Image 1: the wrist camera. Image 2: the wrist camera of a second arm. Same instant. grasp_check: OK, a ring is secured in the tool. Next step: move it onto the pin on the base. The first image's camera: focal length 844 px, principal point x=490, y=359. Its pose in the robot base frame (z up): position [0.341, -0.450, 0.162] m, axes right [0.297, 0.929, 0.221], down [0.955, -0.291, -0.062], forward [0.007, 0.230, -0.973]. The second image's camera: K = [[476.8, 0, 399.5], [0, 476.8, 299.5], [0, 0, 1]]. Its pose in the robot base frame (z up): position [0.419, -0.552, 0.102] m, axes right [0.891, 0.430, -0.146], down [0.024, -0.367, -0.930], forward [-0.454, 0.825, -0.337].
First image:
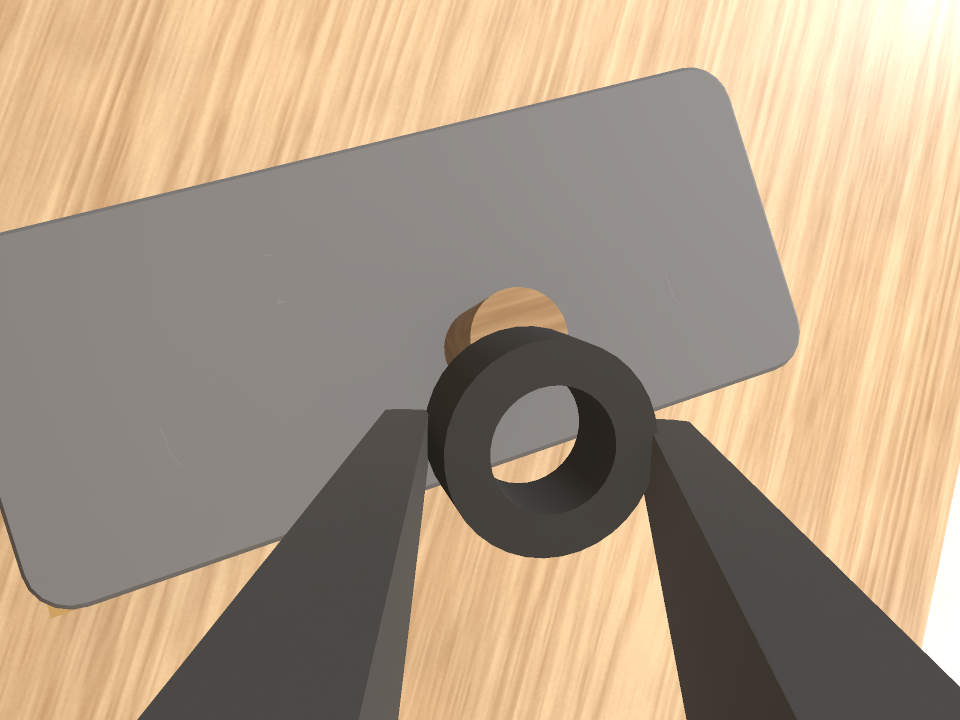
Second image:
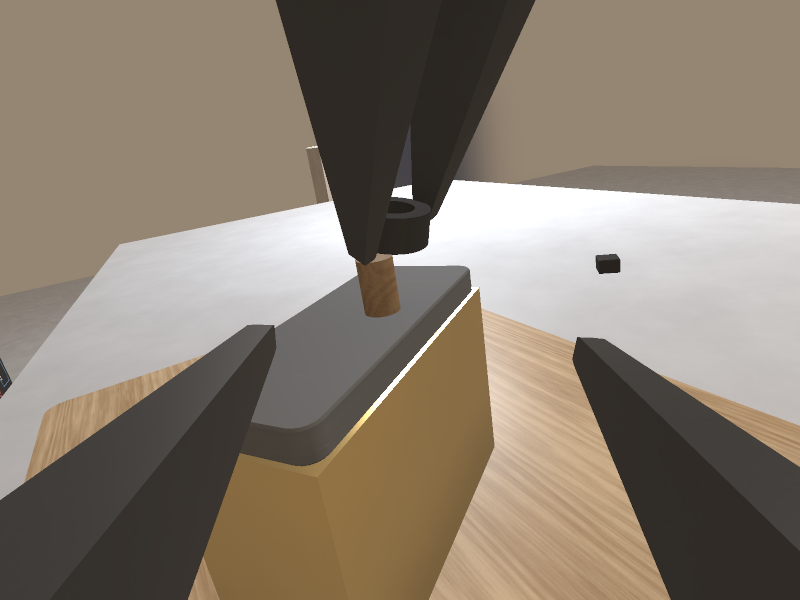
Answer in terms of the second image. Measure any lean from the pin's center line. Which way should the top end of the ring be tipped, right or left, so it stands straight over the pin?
It should be tipped left.
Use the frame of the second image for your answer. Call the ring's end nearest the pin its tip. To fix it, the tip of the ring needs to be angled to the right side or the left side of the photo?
It needs to be angled to the right side.
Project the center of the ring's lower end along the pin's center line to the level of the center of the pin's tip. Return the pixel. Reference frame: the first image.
x=509, y=425
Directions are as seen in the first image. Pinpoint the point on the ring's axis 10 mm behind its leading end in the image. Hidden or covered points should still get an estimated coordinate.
x=552, y=448
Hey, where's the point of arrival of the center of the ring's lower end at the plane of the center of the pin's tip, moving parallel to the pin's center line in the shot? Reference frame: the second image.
x=394, y=261
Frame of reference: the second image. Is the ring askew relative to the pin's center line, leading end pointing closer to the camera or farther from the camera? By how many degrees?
8° farther
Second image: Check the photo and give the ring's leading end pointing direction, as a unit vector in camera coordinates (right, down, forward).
[-0.05, 0.89, 0.45]
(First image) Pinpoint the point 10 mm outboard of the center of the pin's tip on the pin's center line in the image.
x=543, y=329
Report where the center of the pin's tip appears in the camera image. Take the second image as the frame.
x=373, y=257
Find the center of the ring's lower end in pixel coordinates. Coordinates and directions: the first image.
x=523, y=425
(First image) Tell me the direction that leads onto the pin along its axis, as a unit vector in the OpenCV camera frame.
[-0.22, 0.06, 0.97]
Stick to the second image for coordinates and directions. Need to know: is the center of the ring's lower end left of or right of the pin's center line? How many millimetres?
6.2 mm right
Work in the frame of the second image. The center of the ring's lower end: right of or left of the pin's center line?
Right
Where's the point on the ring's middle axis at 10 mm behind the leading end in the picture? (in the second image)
x=392, y=209
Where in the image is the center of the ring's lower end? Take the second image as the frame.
x=390, y=241
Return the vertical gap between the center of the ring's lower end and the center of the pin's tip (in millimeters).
6.3
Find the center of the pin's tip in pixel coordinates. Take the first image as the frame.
x=519, y=337
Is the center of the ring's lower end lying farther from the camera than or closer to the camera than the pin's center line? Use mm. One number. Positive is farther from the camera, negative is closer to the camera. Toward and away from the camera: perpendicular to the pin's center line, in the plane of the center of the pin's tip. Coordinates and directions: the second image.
-8.8
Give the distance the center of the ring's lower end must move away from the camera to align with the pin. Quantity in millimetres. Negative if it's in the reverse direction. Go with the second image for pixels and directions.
8.8
